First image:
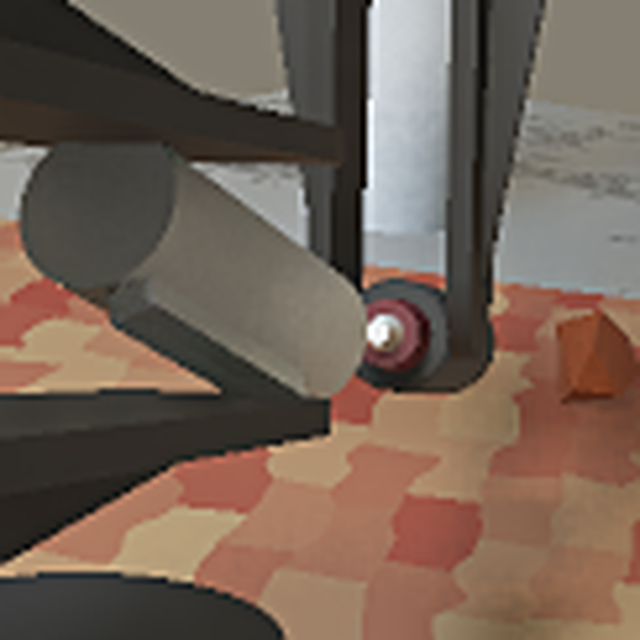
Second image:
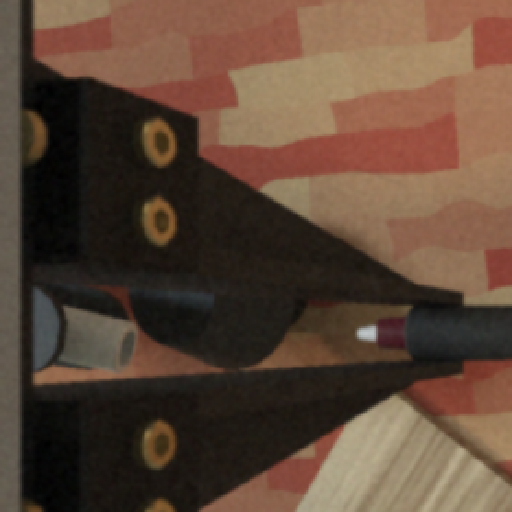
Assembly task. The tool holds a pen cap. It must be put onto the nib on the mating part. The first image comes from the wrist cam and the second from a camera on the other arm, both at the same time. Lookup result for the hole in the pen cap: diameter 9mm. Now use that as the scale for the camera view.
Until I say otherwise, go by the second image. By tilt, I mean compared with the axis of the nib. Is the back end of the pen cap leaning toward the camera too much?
Yes
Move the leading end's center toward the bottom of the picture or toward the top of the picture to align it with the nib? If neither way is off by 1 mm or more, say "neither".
up
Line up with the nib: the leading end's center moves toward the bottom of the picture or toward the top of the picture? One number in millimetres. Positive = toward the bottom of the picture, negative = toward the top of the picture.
-3.1
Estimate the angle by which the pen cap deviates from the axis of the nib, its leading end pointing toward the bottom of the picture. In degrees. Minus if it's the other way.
15
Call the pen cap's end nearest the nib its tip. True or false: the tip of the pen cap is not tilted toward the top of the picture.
True
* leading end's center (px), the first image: (299, 338)
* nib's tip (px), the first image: (377, 332)
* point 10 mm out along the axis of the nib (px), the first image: (361, 329)
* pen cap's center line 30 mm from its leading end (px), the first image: (124, 222)
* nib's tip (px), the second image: (359, 333)
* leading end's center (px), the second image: (127, 348)
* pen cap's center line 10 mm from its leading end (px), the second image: (83, 338)
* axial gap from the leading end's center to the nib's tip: 58.3 mm
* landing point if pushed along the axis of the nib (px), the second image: (362, 346)
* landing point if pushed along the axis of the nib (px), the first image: (405, 351)
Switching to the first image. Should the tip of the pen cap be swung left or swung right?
It should be swung left.
